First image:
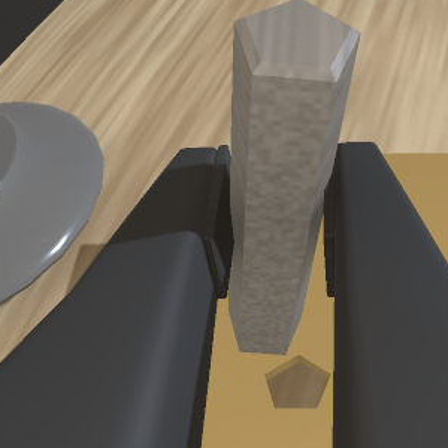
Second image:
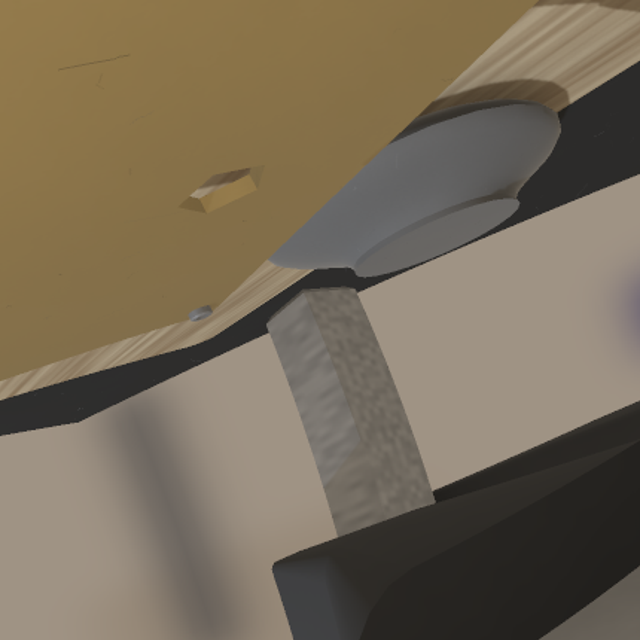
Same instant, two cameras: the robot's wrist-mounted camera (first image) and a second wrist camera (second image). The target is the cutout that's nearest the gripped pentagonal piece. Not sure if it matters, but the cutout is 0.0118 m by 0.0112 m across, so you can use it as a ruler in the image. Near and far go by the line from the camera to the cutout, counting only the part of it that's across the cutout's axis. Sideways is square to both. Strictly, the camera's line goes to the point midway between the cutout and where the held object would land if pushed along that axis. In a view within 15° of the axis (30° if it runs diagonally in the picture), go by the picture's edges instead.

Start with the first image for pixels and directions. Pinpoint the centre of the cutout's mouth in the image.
[297, 383]
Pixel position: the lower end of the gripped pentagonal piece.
[264, 327]
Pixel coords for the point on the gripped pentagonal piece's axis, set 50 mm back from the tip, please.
[288, 110]
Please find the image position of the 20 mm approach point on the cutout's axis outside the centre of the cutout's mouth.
[287, 313]
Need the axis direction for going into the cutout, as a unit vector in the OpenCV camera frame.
[0.07, 0.64, 0.77]
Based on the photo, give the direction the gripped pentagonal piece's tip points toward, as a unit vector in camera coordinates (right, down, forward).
[-0.09, 0.47, 0.88]
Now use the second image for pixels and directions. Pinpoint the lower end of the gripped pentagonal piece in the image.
[310, 306]
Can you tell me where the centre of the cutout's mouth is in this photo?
[224, 190]
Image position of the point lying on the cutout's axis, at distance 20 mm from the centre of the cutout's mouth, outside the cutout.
[297, 342]
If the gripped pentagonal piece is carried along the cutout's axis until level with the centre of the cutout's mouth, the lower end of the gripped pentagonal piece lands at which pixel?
[250, 185]
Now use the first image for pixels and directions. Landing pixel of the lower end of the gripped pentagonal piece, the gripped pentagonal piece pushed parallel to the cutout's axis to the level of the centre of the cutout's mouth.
[274, 382]
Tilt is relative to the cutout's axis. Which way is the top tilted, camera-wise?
Toward the camera.
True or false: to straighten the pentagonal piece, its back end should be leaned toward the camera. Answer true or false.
false
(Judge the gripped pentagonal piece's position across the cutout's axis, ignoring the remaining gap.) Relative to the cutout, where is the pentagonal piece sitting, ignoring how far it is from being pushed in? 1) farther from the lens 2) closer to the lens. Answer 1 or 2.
1
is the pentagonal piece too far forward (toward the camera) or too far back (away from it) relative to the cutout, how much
too far back, 1.0 mm
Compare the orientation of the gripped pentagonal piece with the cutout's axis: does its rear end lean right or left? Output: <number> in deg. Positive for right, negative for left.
7
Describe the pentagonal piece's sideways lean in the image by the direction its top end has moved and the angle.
Right, 7°
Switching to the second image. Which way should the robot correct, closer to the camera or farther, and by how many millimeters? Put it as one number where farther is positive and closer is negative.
-2.5 mm
